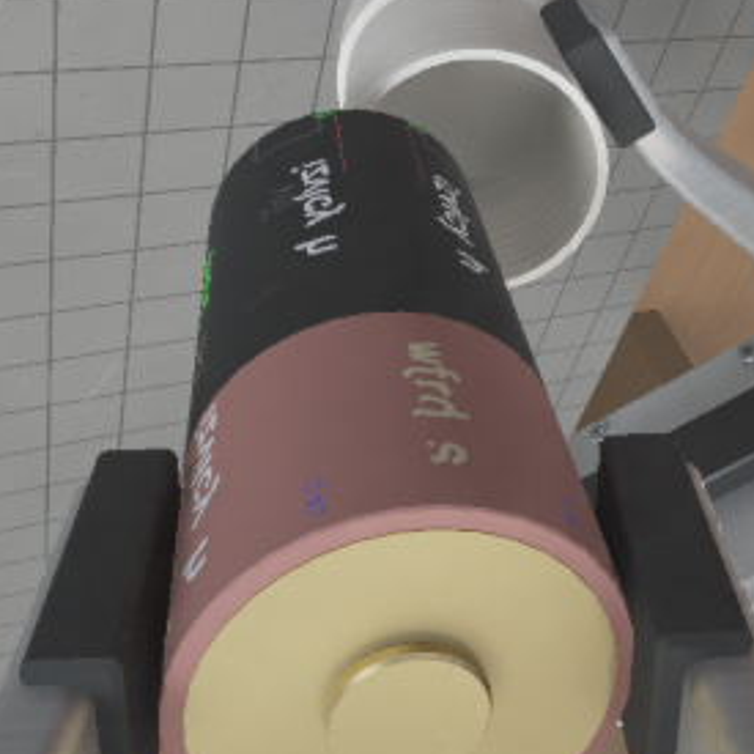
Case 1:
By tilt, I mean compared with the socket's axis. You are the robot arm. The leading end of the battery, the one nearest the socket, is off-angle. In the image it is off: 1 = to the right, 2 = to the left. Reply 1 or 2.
2
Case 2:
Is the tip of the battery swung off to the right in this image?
No.
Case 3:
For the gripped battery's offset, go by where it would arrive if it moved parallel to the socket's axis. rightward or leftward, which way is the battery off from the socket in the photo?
leftward
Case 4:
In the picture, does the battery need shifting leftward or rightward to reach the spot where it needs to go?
It needs shifting rightward.
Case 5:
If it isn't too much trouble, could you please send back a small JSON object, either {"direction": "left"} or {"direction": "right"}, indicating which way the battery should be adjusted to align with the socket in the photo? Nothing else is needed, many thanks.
{"direction": "right"}
